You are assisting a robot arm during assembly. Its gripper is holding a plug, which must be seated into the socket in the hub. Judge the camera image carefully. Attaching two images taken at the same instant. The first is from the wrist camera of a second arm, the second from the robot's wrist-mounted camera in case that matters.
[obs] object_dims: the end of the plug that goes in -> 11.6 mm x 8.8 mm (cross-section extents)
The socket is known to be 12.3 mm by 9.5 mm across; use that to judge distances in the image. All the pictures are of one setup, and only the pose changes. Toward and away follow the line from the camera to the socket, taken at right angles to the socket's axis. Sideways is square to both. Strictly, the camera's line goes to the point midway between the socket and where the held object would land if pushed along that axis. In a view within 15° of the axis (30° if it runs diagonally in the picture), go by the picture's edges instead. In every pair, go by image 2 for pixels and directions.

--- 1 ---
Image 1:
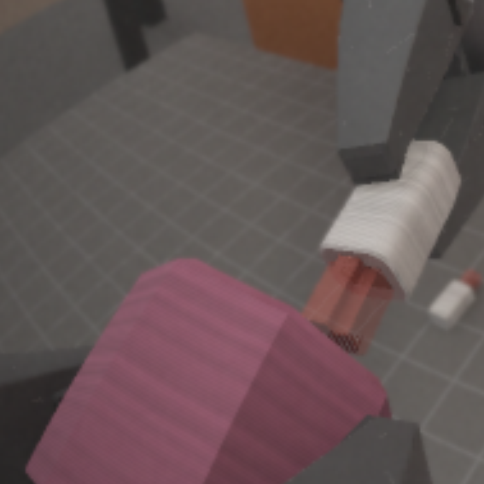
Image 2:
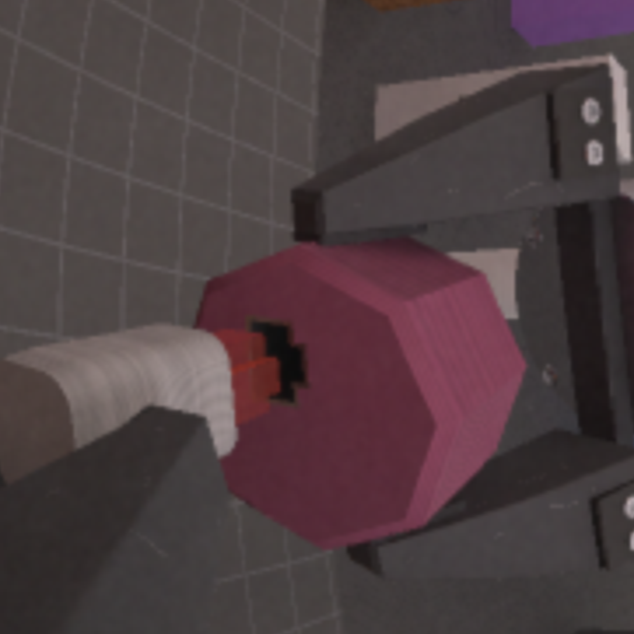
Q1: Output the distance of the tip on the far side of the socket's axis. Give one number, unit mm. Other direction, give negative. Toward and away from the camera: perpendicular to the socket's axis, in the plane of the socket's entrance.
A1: 0
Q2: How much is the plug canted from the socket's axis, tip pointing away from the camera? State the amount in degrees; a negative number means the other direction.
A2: 0.0
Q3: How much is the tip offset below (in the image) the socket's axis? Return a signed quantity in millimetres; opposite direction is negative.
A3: 0

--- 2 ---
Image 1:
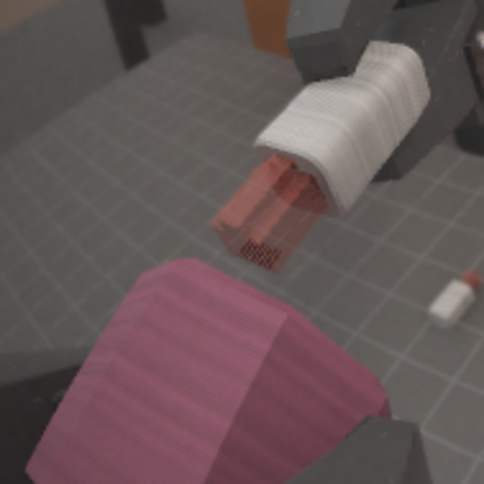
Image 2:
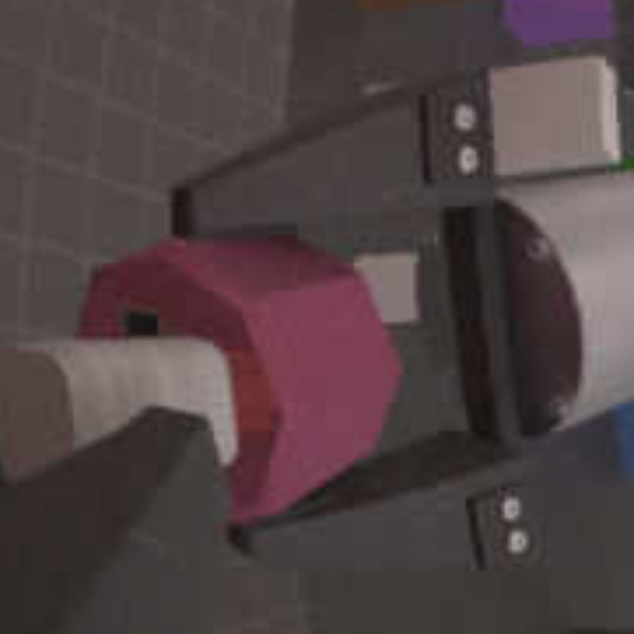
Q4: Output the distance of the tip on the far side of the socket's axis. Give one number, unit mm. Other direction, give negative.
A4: -22
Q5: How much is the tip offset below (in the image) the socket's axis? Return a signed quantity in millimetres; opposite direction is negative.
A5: 11
